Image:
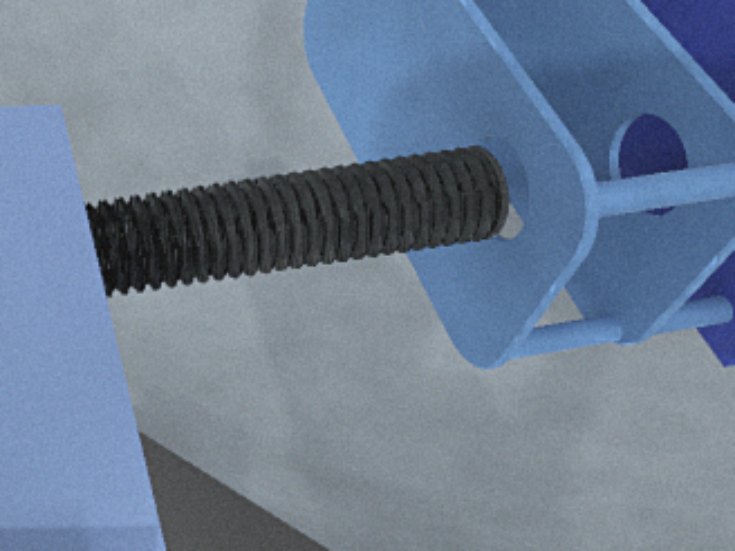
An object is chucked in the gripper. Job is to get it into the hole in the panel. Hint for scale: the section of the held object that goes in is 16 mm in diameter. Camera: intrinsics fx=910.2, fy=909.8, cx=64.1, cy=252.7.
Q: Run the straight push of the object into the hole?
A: Yes. It's lined up and straight, so guide it straight in.
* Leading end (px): [482, 192]
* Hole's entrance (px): [495, 188]
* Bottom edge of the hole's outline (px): [503, 240]
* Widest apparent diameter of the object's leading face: 88 px
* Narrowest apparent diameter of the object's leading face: 50 px
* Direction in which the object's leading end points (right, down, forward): [0.98, -0.15, 0.10]
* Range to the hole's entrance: 16.6 cm
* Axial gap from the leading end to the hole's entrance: 2.4 mm
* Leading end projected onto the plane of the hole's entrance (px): [496, 190]
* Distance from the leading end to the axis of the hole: 0.4 mm
